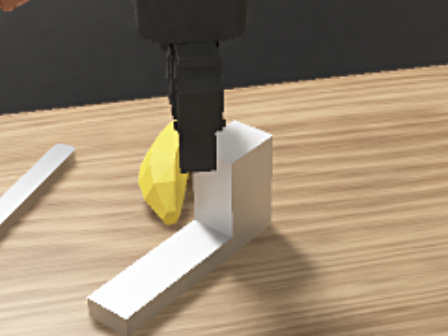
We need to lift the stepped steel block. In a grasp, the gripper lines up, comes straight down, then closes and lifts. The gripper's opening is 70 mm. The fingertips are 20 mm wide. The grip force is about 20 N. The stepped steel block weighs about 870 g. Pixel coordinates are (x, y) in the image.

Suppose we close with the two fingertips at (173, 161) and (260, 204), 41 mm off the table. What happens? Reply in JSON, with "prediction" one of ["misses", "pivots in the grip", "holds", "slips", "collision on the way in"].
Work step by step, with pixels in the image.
Way in: clear.
The fingers overlap it by 24 mm from their tips.
Width at the pads: 30 mm
Once gripped, the pads press on it head-on.
Weight: about 870 g
Center of mass: (211, 214), 7 mm horizontally from the middle of where it's gripped
The pads can hold that.
Answer: {"prediction": "holds"}
